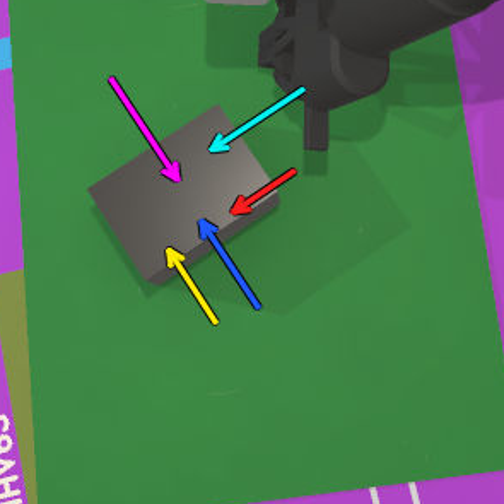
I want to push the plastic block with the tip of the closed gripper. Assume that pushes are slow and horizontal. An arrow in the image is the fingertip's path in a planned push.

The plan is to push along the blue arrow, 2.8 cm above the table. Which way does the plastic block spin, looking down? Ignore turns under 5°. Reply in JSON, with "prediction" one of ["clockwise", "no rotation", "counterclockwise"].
{"prediction": "no rotation"}
